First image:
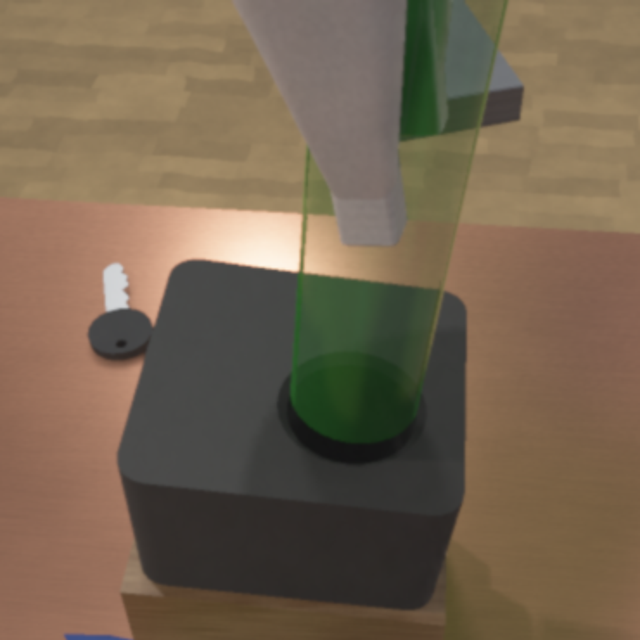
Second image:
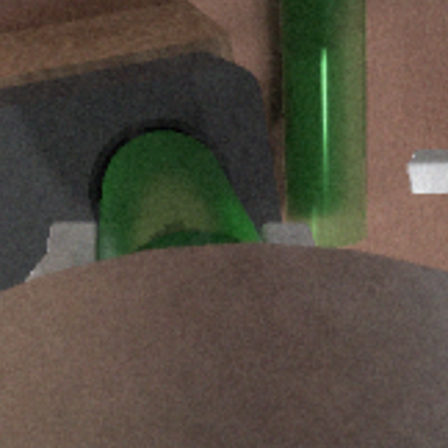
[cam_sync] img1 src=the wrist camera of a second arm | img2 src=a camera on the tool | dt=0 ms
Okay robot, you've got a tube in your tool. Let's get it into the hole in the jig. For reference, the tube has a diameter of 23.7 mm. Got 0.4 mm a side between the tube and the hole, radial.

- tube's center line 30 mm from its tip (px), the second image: (172, 230)
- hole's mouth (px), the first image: (352, 406)

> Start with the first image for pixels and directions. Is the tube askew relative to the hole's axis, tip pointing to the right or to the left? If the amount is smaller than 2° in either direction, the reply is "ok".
ok

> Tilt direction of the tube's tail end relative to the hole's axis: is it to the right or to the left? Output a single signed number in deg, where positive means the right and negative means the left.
1
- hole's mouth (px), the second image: (160, 189)
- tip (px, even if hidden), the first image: (354, 399)
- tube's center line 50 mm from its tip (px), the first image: (390, 147)

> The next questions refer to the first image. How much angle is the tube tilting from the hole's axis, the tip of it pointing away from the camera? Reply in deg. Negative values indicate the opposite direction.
-4

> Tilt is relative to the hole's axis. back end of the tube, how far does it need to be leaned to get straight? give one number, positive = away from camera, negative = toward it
-4°
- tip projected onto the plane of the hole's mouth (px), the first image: (353, 407)
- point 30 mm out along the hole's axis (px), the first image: (367, 283)
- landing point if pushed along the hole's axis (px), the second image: (162, 188)
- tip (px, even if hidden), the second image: (163, 190)
